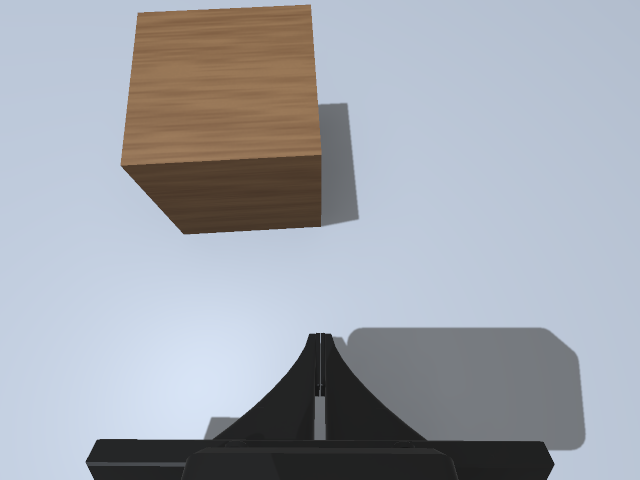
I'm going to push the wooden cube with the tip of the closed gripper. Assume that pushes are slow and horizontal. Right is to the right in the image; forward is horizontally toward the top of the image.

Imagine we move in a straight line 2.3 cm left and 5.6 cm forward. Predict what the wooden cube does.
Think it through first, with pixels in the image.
The push goes from [320, 338] to [257, 183].
In the image, it goes mostly up.
The center of mass is at [240, 132]. Projected to the push's height, it's at [246, 152].
The push's line passes through the center of mass.
Pushing up, through the center of mass, slides it with almost no turn.
Answer: It slides along with almost no turn.
